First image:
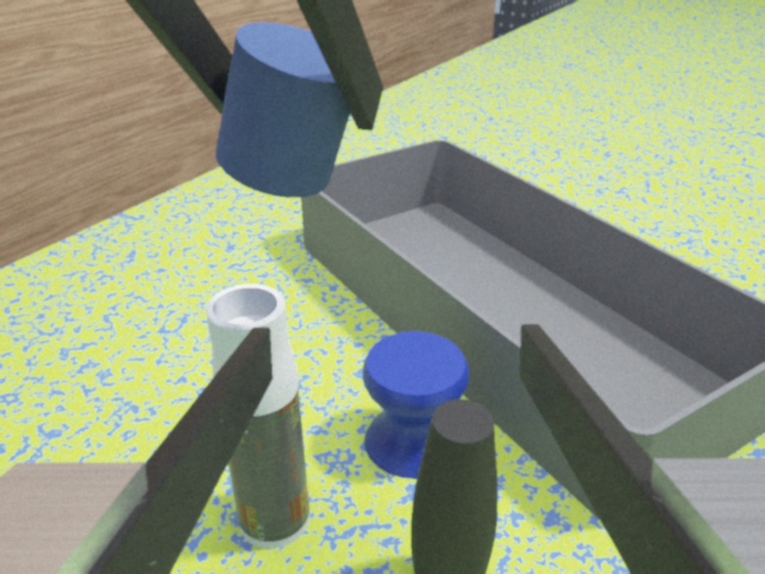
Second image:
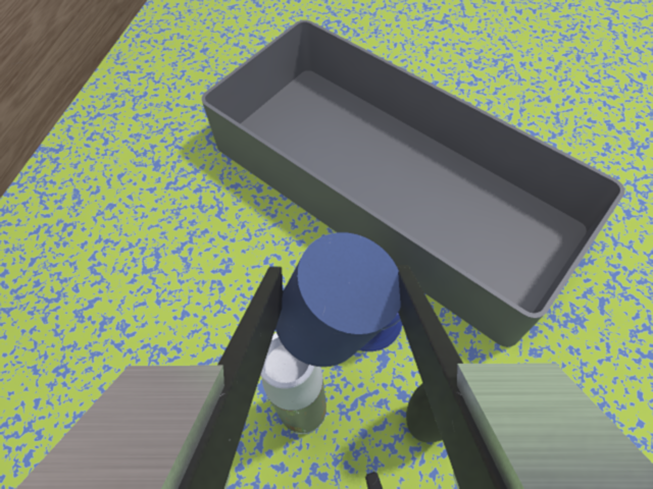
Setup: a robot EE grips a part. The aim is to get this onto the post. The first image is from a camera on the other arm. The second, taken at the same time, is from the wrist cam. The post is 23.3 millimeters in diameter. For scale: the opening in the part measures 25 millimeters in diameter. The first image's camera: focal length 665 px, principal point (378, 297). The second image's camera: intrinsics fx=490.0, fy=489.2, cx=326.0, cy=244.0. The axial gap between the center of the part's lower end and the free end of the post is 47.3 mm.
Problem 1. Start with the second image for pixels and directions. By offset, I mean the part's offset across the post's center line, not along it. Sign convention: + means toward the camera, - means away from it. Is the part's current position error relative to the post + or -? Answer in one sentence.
The error is +.
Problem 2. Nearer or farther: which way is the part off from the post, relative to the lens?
Nearer
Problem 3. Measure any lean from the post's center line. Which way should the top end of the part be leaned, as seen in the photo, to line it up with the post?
Left
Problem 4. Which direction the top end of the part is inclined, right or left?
It is inclined to the right.
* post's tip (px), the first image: (245, 304)
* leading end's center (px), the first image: (273, 165)
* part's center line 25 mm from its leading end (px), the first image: (296, 70)
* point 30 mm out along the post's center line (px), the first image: (232, 214)
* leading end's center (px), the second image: (319, 321)
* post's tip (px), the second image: (286, 358)
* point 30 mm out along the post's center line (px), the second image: (277, 332)
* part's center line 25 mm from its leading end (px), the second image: (345, 288)
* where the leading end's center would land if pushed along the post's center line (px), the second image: (324, 364)
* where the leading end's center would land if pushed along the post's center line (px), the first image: (288, 318)
